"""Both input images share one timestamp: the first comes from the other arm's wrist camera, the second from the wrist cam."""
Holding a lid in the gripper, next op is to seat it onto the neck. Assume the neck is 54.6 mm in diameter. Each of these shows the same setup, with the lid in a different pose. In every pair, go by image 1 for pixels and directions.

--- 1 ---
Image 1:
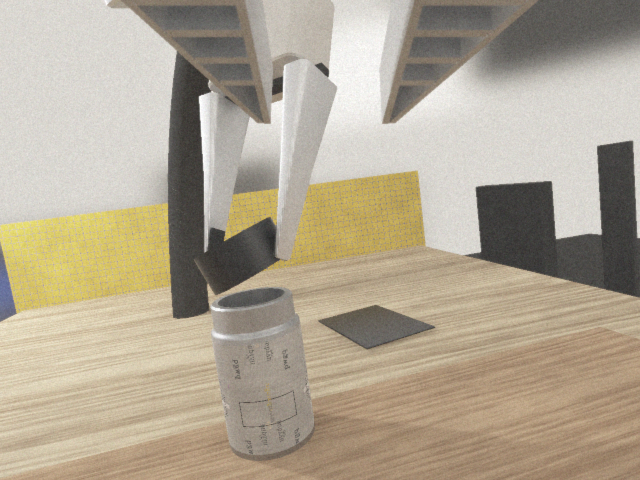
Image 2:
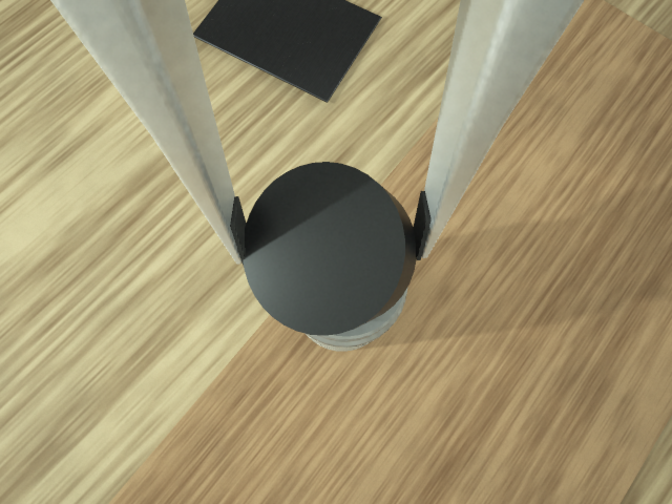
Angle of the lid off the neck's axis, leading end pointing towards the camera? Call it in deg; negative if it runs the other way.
5.9
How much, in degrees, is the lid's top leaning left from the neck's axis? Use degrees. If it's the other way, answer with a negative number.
21.3
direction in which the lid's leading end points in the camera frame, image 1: [0.49, 0.87, 0.08]
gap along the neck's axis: 15.3 mm

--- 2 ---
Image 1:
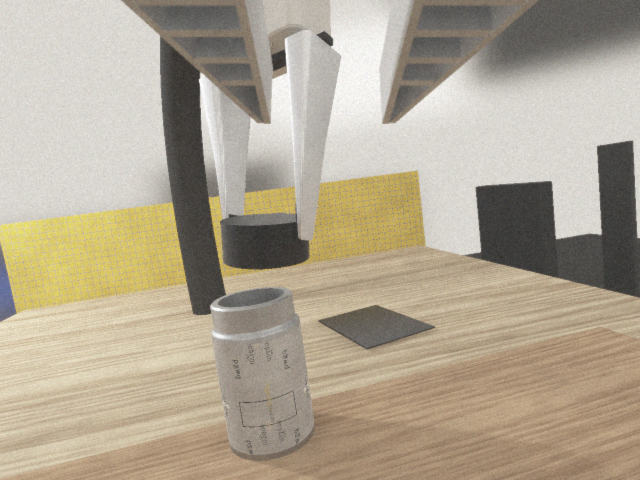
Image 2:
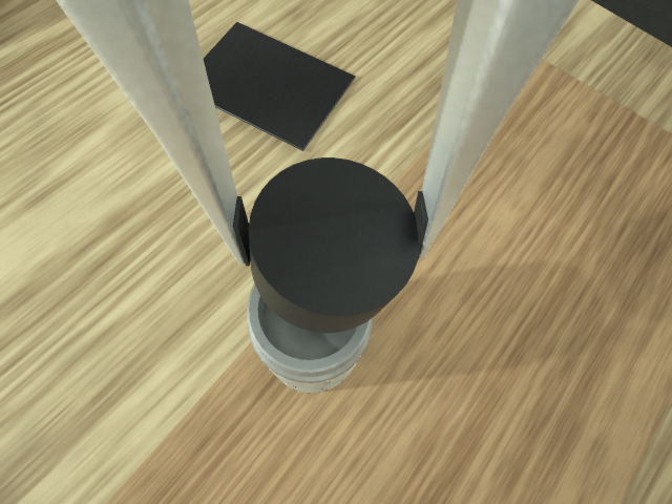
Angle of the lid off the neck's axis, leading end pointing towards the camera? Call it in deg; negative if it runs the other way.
-5.0
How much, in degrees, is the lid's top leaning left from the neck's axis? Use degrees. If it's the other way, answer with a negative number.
-5.0
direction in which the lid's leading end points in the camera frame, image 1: [0.03, 0.98, 0.19]
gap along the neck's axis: 23.5 mm
